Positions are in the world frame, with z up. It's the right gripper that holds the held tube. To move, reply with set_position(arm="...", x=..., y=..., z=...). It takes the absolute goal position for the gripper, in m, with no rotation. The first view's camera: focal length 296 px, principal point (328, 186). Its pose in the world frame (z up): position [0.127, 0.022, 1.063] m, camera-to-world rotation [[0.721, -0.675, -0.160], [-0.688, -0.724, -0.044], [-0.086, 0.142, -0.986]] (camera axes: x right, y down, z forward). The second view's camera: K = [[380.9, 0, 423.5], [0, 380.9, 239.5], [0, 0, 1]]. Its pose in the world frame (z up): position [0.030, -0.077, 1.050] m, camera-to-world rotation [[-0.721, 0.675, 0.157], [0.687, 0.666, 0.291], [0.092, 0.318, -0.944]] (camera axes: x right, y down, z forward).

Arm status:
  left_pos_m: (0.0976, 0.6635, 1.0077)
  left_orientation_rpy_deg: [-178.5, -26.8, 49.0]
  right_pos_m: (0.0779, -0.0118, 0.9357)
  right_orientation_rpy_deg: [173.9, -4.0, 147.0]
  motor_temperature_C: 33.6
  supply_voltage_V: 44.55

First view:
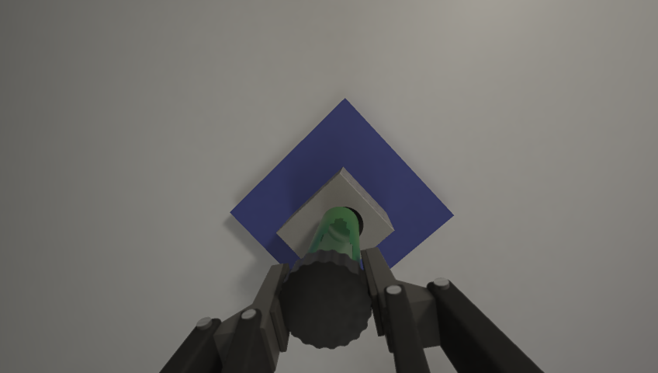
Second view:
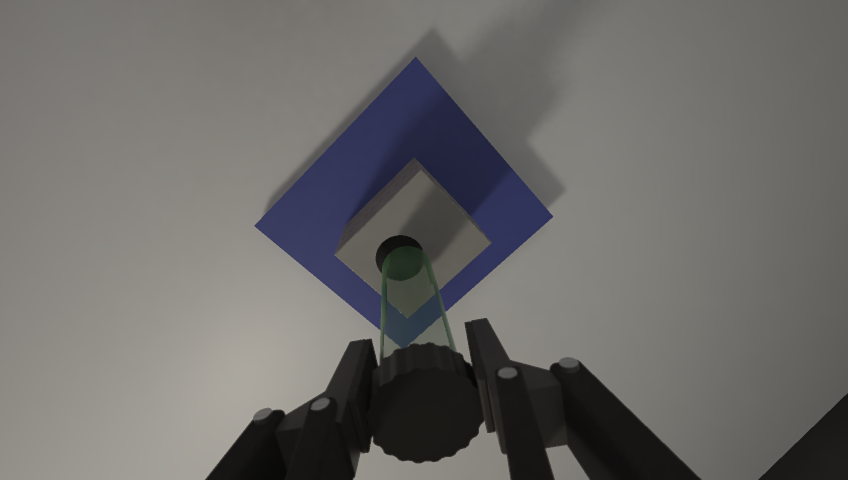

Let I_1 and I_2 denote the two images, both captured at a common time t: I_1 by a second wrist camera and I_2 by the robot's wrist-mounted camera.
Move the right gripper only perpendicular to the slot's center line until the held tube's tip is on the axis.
set_position(arm="right", x=0.0785, y=-0.0160, z=0.9357)
